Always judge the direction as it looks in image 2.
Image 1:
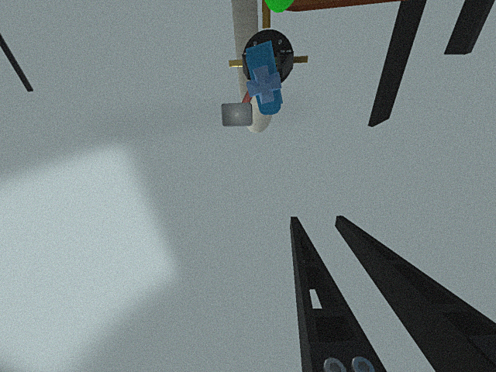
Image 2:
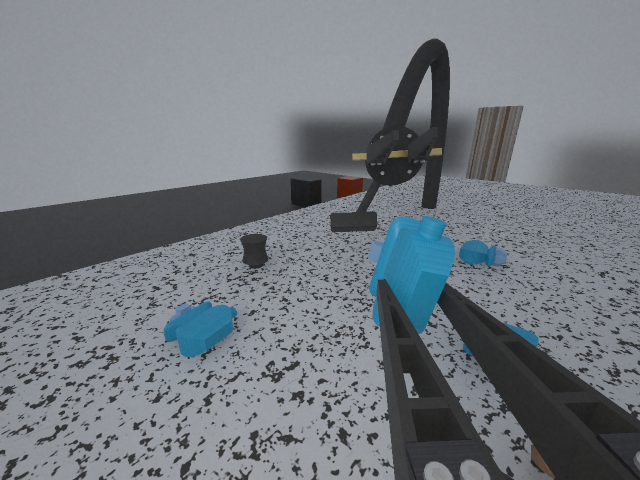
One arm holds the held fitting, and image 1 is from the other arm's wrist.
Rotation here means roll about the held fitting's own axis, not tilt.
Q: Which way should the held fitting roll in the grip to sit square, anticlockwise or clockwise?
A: anticlockwise

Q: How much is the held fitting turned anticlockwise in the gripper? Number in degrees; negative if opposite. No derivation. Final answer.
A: -12.8
